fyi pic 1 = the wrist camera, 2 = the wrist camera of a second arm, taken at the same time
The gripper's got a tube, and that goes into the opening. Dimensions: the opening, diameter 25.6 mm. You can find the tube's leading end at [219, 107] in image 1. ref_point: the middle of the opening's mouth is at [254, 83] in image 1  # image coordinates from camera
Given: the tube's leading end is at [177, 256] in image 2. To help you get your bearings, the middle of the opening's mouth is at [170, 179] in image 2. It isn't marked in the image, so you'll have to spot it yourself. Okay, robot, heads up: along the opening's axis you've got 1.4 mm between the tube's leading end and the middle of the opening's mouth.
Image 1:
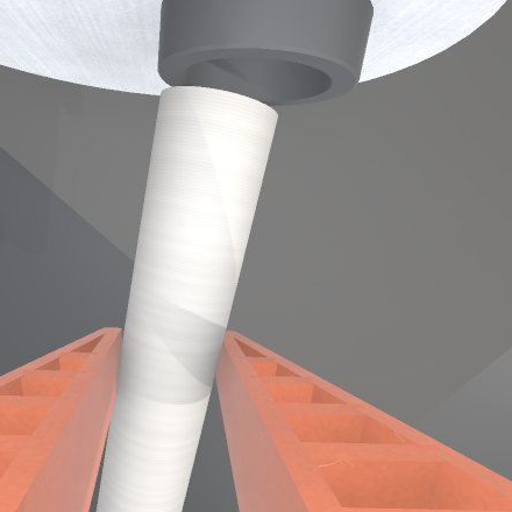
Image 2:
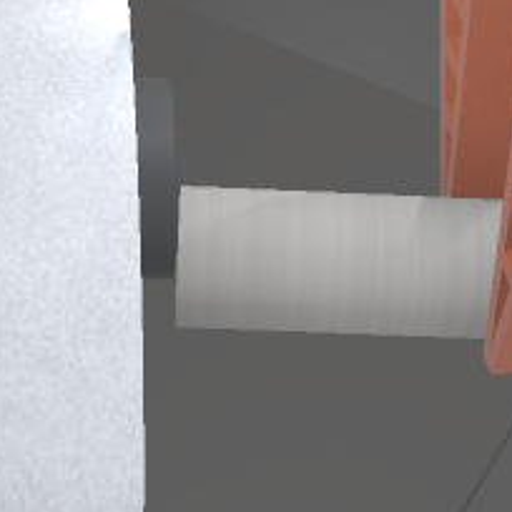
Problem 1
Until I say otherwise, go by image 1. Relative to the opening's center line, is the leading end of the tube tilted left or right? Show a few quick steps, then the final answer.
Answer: Leading end at [219, 107]
50 mm back along its center line: [173, 336]
If it were straight, that would be at [194, 337]
The difference has a component of 20.6 px left
At about 4.04 px/mm, that's 20.6 / 4.04 = 5.1 mm
Its back end leans asin(5.1 / 50) = 6° that way, so its leading end points right
So: right
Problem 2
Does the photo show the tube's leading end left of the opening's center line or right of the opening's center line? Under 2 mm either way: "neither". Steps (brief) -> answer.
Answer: Leading end at [219, 107], opening at [254, 83]
Gap along the axis ≈ 1.4 mm
Pushed straight in, it lands at [219, 99]
Its miss has a component of 32.3 px left
Scale that way ≈ 5.36 px/mm
Offset = 32.3 / 5.36 = 6.0 mm
So: left
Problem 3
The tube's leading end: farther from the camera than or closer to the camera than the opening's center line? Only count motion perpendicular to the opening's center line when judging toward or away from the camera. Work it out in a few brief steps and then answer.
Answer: Image 1: leading end at [219, 107], opening at [254, 83]
Image 2: leading end at [177, 256], opening at [170, 179]
Let g be the gap along the axis, d the offset away from image 1's camera, and s the offset to the right in image 1
s ≈ -6.0 mm
In image 1 it looks 4.4 mm out along the axis: 0.97 g + 0.24 d + 0.01 s = 4.4
In image 2 it looks 13.2 mm across the axis (down is positive): 0.67 d - 0.74 s = 13.2
Solving: g = 1.4 mm, d = 13.1 mm
So: farther
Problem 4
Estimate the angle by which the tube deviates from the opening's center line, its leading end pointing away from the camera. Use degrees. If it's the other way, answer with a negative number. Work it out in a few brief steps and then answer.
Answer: If it were straight, the tube would be seen about 79° from end-on
It's seen about 78° from end-on
Its back end leans 79 - 78 = 1° closer to the camera, so its leading end points farther from the camera
So: 1
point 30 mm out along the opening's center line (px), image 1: [231, 259]
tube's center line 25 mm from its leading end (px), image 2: [322, 262]
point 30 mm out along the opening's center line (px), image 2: [346, 177]
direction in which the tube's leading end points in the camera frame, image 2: [-1.00, -0.04, -0.05]
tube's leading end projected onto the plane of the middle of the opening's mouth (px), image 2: [169, 256]
